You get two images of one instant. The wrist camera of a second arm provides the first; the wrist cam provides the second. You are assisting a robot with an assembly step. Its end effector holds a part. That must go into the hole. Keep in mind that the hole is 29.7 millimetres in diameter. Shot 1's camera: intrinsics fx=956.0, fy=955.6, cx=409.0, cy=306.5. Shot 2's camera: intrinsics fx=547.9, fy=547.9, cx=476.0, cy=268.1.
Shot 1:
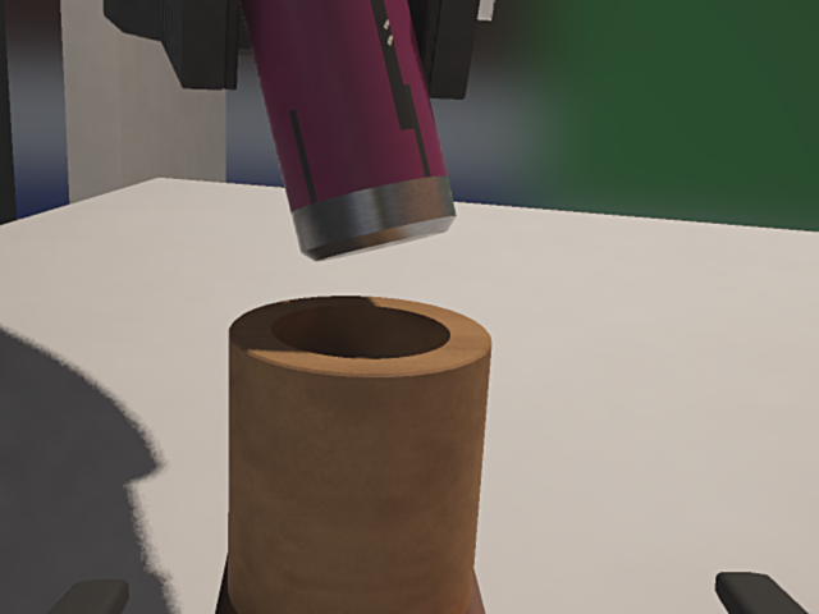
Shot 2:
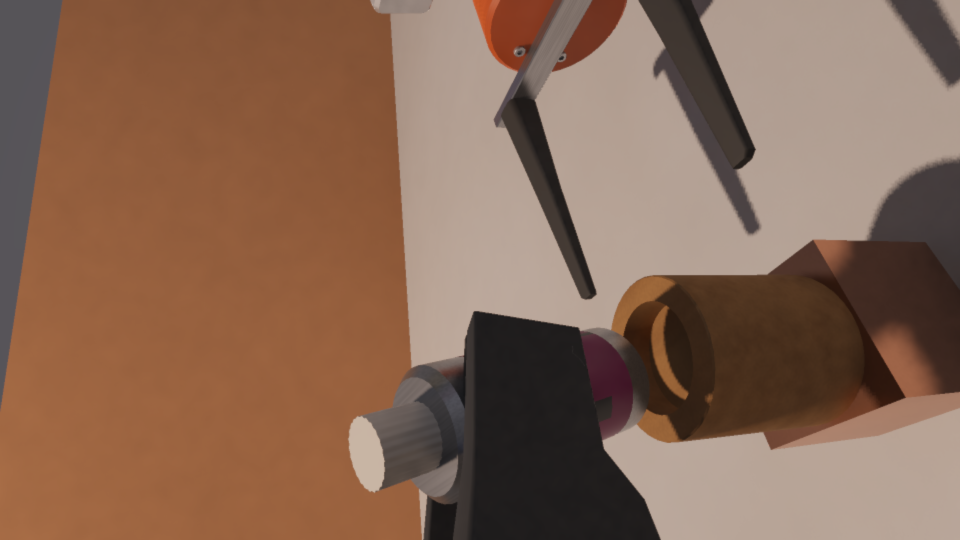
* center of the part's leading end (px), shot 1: [381, 246]
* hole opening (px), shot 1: [361, 329]
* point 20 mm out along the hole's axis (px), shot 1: [366, 210]
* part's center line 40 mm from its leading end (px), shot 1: [325, 9]
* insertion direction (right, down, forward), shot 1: [-0.05, 0.96, 0.27]
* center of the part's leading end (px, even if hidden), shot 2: [608, 377]
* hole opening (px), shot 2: [654, 357]
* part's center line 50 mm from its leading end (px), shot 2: [453, 426]
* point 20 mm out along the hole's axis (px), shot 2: [587, 361]
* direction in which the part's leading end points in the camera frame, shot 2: [0.77, -0.07, 0.63]
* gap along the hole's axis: 13.4 mm
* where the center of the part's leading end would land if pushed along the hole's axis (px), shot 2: [652, 374]
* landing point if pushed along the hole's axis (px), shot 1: [378, 323]

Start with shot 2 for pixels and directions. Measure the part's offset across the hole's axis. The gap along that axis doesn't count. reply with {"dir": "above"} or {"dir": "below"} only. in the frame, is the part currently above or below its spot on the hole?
{"dir": "below"}

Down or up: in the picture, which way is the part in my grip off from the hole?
down

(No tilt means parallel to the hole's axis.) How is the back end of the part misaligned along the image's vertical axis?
Tilted down

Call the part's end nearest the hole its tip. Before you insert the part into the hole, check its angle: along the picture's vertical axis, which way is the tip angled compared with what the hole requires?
Up

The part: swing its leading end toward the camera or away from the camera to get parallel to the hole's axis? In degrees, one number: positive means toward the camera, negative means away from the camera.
20

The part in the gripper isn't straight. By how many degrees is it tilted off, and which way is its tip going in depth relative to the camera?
20°, tip away from the camera

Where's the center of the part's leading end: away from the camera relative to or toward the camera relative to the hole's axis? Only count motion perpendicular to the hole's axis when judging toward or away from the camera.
away
